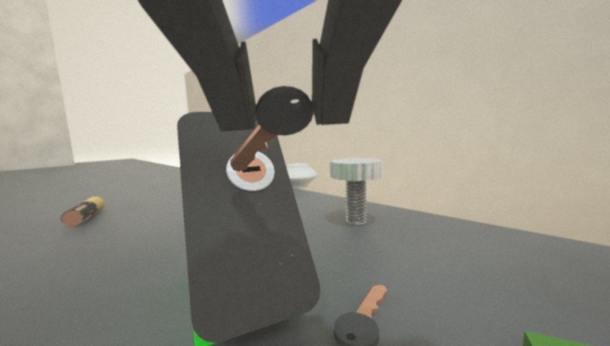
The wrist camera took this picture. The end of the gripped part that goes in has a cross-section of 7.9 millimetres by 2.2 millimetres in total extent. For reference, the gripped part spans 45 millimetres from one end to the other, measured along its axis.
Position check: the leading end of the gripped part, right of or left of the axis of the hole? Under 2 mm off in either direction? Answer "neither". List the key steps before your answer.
Tip at [235, 168], hole at [251, 169]
Gap along the axis ≈ 7.6 mm
Pushed straight in, it lands at [234, 177]
Its miss has a component of 14.6 px left
Scale that way ≈ 2.28 px/mm
Offset = 14.6 / 2.28 = 6.4 mm
So: Left

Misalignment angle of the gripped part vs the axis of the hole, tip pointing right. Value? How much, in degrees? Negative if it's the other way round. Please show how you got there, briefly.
Tip at [235, 168]
30 mm back along its center line: [274, 124]
If it were straight, that would be at [243, 120]
The difference has a component of 31.9 px right
At about 3.06 px/mm, that's 31.9 / 3.06 = 10.4 mm
Its rear end leans asin(10.4 / 30) = 20° that way, so its tip points left
So: -20

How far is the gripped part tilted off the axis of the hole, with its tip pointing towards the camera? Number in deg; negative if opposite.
8

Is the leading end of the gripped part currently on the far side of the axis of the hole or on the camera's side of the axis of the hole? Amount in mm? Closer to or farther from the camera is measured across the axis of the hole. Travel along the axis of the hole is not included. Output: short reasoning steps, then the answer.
Tip at [235, 168], hole at [251, 169]
Gap along the axis ≈ 7.6 mm
Pushed straight in, it lands at [234, 177]
Its miss has a component of 11.4 px towards the camera
Scale that way ≈ 1.91 px/mm
Offset = 11.4 / 1.91 = 6.0 mm
So: 6.0 mm to the camera's side
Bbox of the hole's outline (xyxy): [241, 165, 261, 172]
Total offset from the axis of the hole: 8.8 mm
